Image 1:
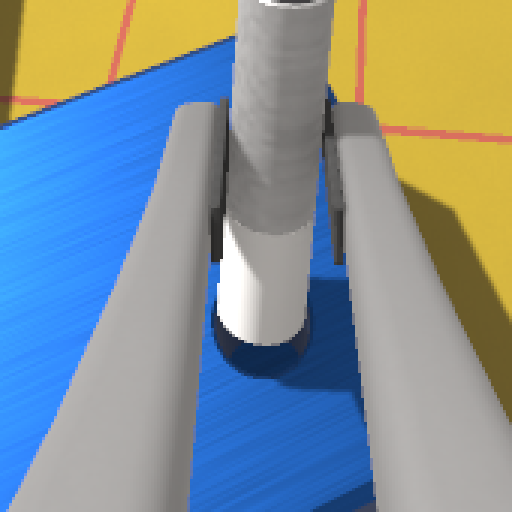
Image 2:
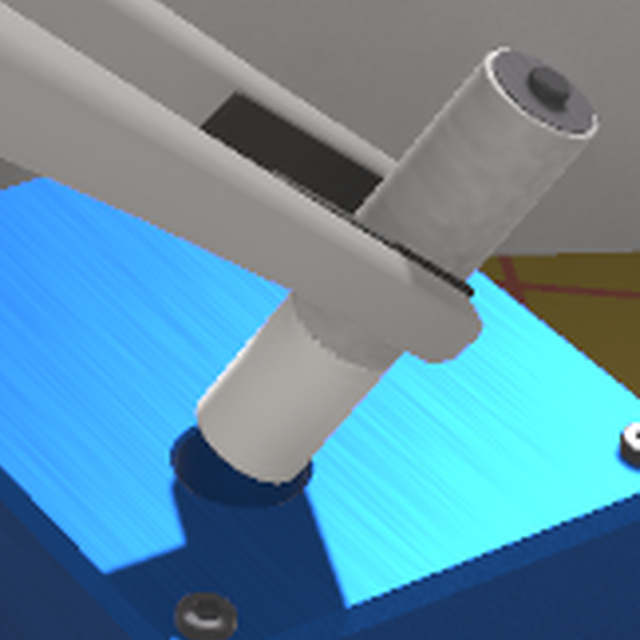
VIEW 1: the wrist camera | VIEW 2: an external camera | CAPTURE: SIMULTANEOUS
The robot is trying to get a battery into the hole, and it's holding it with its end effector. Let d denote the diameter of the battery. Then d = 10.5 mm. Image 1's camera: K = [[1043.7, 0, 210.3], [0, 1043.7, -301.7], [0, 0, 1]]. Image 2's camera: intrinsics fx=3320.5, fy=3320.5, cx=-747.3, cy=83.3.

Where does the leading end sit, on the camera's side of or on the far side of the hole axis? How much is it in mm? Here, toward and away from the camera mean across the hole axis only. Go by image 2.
0.2 mm to the far side

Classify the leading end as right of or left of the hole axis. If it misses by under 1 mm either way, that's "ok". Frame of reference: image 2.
ok

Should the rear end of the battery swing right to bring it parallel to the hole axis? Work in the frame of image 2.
No

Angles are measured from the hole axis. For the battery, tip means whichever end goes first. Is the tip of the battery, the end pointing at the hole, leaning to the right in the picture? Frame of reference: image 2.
No

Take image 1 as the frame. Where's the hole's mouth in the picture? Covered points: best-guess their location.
(262, 320)

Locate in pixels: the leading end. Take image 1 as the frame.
(261, 311)

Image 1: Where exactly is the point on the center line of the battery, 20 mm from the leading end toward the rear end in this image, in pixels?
(272, 167)

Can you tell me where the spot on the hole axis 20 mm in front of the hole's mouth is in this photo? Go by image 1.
(259, 257)

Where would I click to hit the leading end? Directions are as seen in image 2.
(245, 440)

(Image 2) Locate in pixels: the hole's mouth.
(241, 461)

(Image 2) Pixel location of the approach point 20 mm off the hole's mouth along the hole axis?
(256, 285)

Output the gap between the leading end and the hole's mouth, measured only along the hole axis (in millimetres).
2.4

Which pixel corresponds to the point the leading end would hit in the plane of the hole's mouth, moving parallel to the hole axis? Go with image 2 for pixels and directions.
(243, 460)

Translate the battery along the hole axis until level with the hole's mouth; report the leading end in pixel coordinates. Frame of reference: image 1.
(261, 317)

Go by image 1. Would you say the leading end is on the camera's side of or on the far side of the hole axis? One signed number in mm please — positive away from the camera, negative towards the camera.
0.3
